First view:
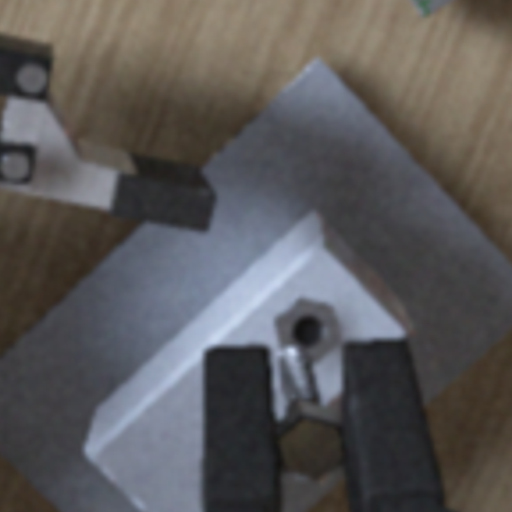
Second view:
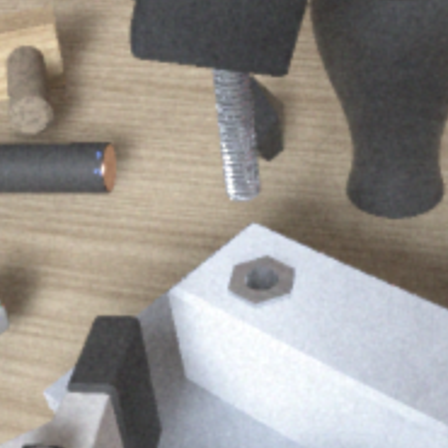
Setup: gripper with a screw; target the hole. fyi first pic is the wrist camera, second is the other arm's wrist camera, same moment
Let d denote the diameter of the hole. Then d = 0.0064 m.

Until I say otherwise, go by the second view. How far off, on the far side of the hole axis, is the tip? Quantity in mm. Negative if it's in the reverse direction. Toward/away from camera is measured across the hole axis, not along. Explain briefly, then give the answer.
The second view: tip at (243, 191), hole at (261, 279)
The first view: tip at (294, 361), hole at (307, 331)
Let g be the gap along the axis, d the offset away from the second view's camera, and s the offset to the right in the second view
s ≈ -1.5 mm
In the second view it looks 14.7 mm out along the axis: 0.74 g + 0.67 d = 14.7
In the first view it looks -3.3 mm across the axis (right is positive): 0.97 d - 0.26 s = -3.3
Solving: g = 23.3 mm, d = -3.8 mm
Final answer: -3.8
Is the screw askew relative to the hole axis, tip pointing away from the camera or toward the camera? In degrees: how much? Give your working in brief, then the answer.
If it were straight, the screw would be seen about 53° from end-on
It's seen about 54° from end-on
Its rear end leans 54 - 53 = 1° away from the camera, so its tip points toward the camera
Final answer: Toward, 1°
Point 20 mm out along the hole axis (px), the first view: (315, 364)
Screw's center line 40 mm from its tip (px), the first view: (311, 449)
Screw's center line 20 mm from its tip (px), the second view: (232, 87)
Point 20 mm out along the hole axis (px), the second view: (252, 193)
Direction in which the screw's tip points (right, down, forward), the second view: [-0.01, 0.83, 0.55]
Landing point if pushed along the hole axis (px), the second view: (254, 293)
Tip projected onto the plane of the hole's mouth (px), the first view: (288, 322)
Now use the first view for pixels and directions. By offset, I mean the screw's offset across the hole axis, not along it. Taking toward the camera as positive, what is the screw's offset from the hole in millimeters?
2.4 mm
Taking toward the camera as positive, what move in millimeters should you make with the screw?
-2.4 mm
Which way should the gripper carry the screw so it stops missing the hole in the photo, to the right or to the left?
It should carry it to the right.
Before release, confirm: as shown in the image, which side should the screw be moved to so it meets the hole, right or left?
Right
